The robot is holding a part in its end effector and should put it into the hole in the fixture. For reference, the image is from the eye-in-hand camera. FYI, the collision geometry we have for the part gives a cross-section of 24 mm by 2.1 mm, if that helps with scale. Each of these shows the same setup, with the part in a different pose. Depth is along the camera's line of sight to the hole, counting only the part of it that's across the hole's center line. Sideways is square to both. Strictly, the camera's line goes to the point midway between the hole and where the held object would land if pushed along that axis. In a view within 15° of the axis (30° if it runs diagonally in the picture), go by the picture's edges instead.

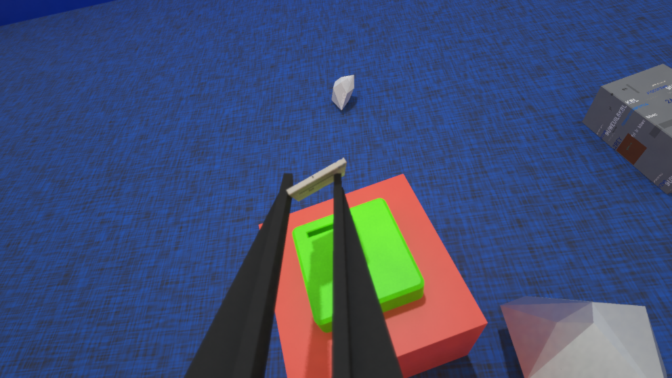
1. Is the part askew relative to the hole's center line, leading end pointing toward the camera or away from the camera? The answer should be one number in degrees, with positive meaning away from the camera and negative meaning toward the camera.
31

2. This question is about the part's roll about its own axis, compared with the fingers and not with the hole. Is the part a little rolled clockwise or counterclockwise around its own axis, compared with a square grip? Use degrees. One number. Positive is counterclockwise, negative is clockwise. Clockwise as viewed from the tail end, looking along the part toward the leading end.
30

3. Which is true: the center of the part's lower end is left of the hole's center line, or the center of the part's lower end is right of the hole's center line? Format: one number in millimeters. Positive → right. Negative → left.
2.2
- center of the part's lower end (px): (320, 186)
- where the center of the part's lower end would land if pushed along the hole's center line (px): (332, 220)
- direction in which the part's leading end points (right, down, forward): [0.00, 0.11, 0.99]

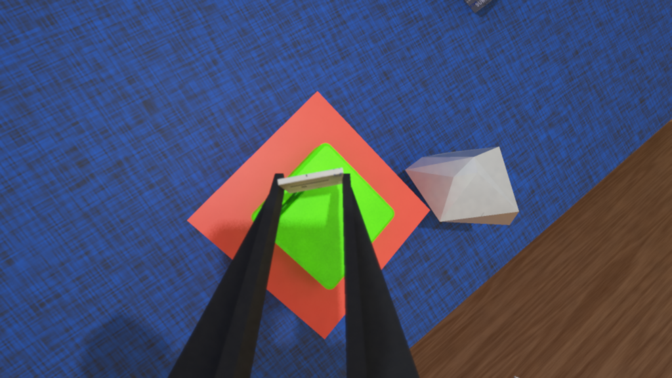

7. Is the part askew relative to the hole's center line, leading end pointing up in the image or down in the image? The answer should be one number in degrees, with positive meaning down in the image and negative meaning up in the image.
5

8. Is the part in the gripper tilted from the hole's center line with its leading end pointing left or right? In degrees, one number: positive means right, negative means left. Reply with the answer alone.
17

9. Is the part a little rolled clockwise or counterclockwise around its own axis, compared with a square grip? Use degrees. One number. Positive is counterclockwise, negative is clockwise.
10

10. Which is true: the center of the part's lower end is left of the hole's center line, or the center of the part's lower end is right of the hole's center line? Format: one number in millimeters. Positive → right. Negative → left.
9.0
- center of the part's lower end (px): (315, 186)
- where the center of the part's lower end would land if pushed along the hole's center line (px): (311, 187)
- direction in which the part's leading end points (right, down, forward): [0.00, 0.11, 0.99]

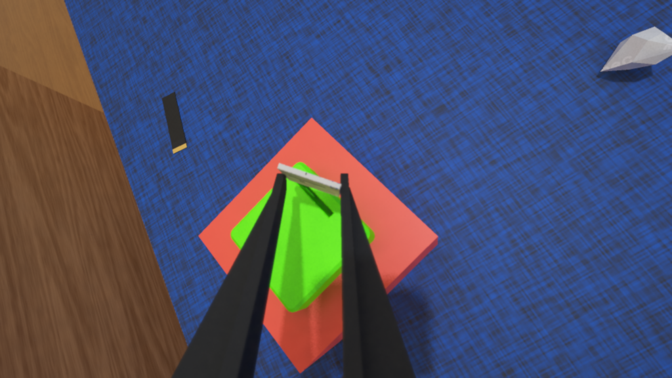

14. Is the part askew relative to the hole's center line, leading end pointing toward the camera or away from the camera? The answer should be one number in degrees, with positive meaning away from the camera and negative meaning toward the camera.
17

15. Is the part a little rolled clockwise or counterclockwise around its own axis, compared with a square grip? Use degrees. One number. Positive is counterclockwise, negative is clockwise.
-19

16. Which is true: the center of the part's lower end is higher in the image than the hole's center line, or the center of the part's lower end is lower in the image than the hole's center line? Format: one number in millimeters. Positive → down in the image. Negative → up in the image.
-4.4
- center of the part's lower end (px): (314, 186)
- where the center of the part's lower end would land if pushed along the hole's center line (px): (320, 190)
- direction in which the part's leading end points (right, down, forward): [0.00, 0.11, 0.99]

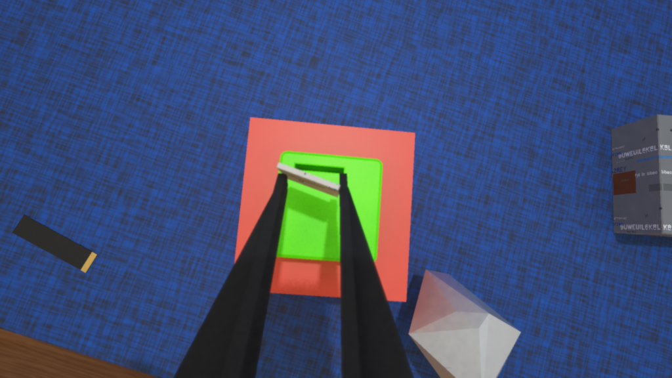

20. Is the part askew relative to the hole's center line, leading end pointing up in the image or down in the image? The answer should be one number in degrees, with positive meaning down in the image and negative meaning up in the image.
0

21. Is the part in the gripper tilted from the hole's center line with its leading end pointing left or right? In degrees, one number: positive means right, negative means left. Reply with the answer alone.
4

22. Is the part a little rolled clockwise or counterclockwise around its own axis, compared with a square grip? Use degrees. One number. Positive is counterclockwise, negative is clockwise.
-21

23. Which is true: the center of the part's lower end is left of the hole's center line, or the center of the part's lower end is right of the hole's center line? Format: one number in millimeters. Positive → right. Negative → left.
-2.8
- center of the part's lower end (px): (313, 186)
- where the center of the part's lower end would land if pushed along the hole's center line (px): (313, 190)
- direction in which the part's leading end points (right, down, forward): [0.00, 0.11, 0.99]

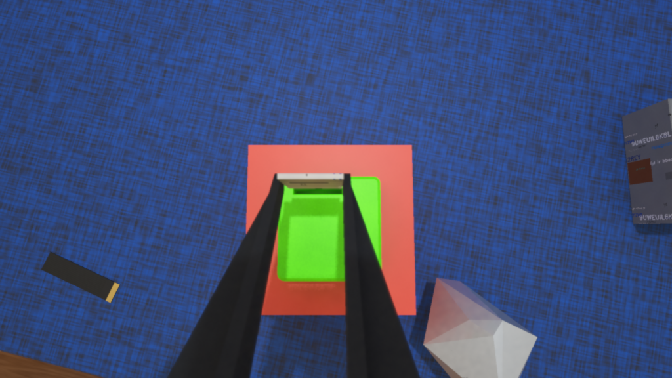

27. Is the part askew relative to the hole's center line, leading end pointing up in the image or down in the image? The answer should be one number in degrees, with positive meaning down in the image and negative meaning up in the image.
0

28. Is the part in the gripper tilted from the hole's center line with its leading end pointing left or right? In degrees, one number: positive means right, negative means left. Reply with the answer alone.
0

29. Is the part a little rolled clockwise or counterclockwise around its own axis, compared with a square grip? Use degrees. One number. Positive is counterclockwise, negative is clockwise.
0

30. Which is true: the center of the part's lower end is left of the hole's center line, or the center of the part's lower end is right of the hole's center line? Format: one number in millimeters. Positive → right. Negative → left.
0.0
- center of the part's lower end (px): (315, 186)
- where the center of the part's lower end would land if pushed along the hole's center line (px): (317, 191)
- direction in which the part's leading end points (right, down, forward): [0.00, 0.11, 0.99]

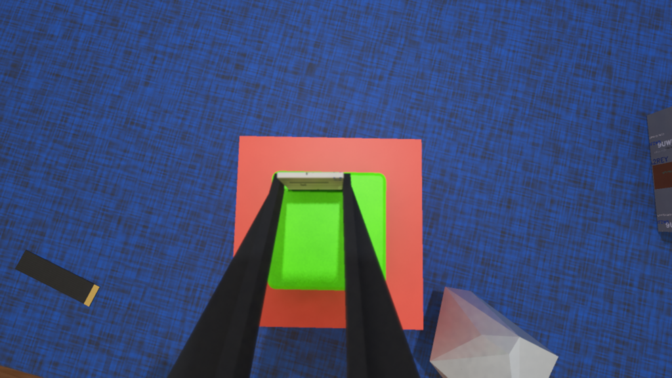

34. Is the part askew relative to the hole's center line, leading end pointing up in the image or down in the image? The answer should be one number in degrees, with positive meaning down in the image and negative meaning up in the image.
1

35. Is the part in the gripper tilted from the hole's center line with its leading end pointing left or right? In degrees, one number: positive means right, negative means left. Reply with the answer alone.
0

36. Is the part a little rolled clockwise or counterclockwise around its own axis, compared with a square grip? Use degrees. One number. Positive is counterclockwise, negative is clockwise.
0

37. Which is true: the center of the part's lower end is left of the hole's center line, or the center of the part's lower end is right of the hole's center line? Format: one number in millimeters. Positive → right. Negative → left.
0.0
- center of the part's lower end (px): (315, 187)
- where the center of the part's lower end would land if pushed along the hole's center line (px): (315, 187)
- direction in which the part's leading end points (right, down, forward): [0.00, 0.14, 0.99]

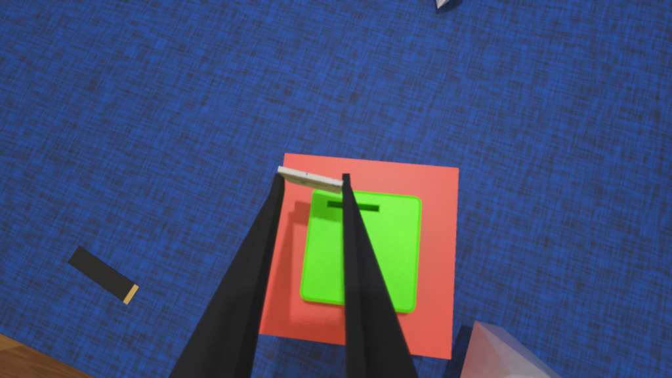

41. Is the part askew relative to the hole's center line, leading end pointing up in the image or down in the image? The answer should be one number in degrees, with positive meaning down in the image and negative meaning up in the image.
-6

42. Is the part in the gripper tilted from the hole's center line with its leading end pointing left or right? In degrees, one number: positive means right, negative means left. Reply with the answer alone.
-4

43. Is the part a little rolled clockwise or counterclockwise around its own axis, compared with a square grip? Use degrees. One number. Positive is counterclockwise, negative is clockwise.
-13

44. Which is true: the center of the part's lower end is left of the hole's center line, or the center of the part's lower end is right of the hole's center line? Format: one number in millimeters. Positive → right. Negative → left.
-16.7
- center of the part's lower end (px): (315, 186)
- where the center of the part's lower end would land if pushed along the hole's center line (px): (318, 190)
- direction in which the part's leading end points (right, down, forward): [0.00, 0.11, 0.99]

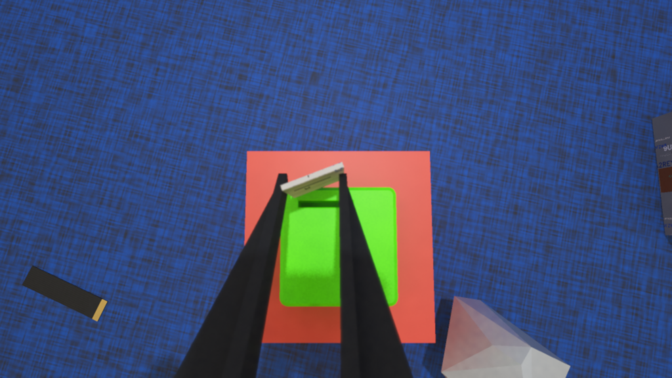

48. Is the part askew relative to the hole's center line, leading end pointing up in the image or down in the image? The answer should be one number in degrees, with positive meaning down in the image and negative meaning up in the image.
0

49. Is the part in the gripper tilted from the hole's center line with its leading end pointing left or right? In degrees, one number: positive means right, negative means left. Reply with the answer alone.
1

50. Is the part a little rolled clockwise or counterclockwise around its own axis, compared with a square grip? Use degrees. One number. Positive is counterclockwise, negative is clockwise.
21

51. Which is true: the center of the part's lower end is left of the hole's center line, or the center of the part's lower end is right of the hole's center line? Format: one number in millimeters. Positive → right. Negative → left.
-3.2
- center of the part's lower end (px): (318, 186)
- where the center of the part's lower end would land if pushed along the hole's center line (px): (318, 186)
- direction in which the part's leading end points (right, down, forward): [0.02, 0.11, 0.99]
